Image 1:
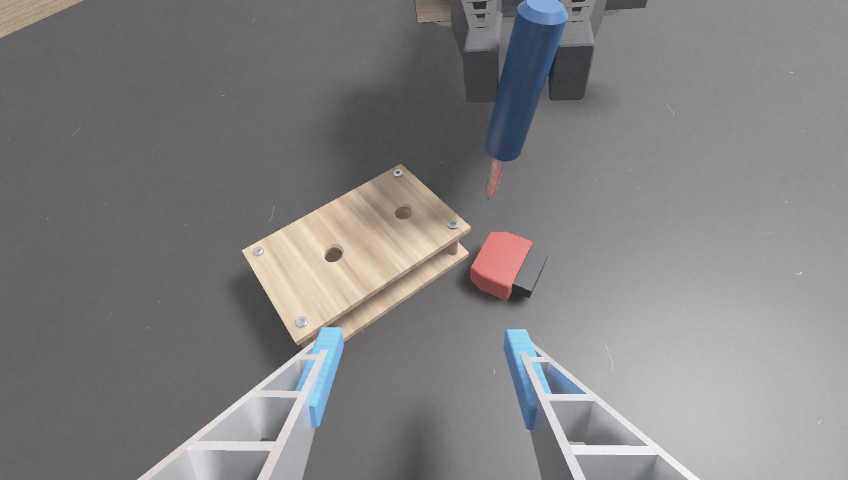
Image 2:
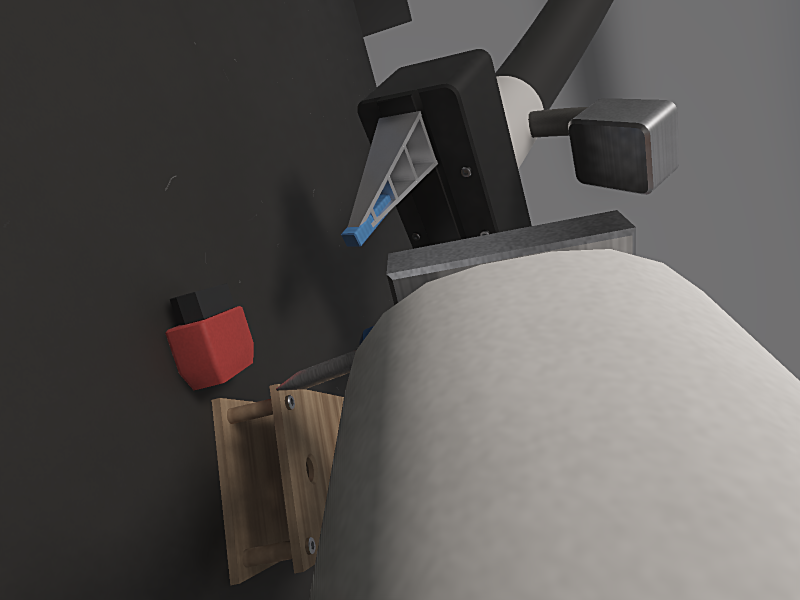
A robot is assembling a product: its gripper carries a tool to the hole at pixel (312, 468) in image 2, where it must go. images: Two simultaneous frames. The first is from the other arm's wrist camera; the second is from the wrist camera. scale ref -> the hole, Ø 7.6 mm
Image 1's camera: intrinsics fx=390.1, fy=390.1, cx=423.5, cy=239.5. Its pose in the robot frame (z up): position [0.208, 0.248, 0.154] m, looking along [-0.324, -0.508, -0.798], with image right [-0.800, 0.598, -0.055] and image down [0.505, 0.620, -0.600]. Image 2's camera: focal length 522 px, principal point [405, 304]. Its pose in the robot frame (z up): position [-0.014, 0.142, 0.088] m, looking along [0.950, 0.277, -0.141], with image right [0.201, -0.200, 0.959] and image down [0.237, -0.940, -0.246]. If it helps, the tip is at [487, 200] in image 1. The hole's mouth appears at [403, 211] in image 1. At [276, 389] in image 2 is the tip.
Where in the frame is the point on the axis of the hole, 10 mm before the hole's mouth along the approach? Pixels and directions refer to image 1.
[400, 195]

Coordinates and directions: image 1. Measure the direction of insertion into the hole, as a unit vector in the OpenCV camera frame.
[0.06, 0.60, 0.80]

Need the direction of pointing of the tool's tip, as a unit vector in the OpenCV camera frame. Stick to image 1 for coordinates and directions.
[-0.06, 0.57, 0.82]

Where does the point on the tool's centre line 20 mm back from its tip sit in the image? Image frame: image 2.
[341, 365]

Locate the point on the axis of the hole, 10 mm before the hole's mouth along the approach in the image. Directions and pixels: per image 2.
[341, 462]

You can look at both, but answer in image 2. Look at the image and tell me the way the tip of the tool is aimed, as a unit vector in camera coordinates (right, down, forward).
[-0.92, 0.35, 0.18]

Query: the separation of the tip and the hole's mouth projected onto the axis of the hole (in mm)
5.0 mm

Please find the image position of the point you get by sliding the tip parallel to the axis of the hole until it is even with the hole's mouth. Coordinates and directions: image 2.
[260, 393]

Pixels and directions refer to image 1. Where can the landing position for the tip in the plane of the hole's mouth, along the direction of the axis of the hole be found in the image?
[486, 207]

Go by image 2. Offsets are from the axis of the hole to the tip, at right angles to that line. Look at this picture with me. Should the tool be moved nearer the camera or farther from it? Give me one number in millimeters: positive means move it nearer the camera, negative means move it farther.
-28.0 mm

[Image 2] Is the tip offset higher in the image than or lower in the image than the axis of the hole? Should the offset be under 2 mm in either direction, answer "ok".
Higher

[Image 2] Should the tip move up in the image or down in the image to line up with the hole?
Down

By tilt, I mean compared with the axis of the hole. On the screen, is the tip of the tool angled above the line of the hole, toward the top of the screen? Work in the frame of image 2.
No

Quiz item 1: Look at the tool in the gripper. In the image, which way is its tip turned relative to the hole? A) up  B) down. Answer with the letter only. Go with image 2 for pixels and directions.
B

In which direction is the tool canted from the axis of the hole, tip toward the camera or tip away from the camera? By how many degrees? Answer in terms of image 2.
Away, 3.5°

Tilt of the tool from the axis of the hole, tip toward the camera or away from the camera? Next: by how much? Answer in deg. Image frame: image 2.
Away, 3.5°

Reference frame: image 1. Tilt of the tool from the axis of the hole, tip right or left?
Left

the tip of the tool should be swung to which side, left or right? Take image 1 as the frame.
right
